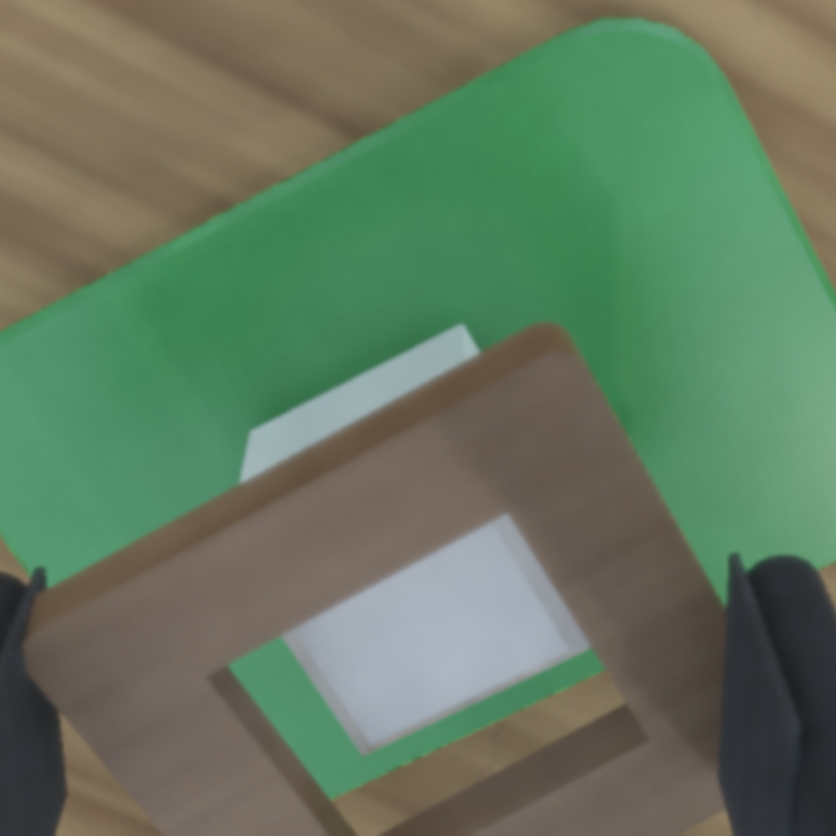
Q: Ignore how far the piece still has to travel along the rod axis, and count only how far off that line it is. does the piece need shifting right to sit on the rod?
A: no

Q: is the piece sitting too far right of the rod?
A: yes

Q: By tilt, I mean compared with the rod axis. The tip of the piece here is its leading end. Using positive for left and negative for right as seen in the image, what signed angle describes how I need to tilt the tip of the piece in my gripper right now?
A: -8°

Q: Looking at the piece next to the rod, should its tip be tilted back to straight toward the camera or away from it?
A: Its tip should be tilted back away from the camera.

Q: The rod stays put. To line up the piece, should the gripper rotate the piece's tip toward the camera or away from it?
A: Rotate the tip 4° away from the camera.

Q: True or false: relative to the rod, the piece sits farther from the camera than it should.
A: True

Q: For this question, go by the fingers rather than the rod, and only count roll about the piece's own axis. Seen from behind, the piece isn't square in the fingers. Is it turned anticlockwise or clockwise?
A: anticlockwise

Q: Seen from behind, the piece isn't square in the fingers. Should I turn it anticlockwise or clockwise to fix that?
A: clockwise
